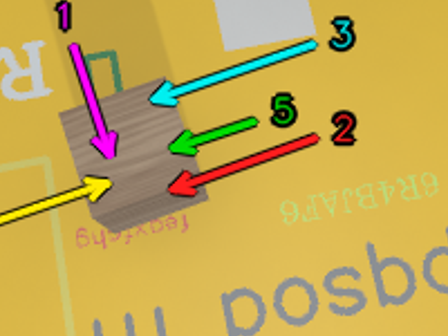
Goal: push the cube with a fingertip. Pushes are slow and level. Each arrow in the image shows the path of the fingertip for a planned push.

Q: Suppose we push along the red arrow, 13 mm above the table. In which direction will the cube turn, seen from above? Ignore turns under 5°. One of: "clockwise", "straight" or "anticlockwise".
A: clockwise
